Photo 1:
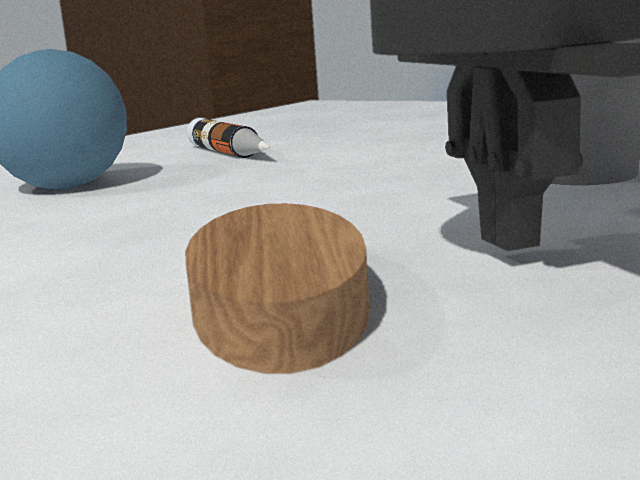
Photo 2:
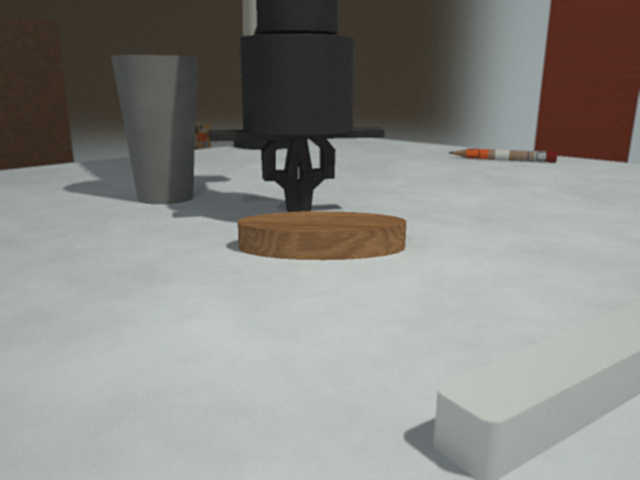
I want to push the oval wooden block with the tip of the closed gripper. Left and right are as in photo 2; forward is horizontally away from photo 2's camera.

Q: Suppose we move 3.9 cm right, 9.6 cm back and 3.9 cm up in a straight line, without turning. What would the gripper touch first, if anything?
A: Nothing
